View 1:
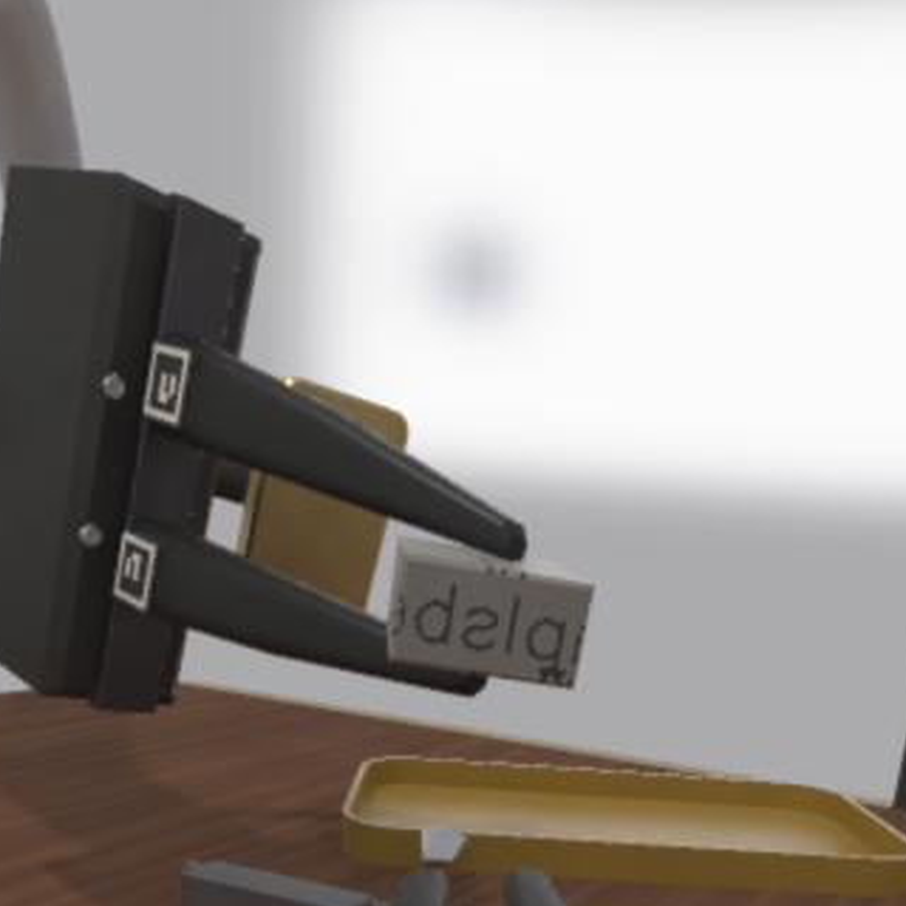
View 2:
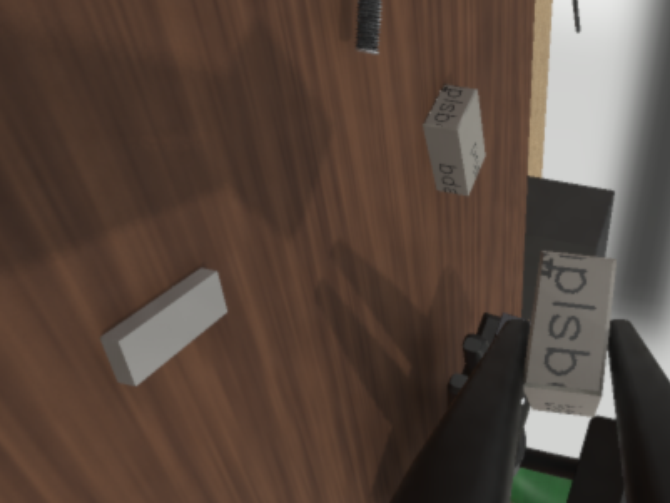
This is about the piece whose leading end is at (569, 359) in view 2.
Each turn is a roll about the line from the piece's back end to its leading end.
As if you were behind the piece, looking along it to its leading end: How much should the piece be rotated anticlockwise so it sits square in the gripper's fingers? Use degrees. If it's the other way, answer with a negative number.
+7
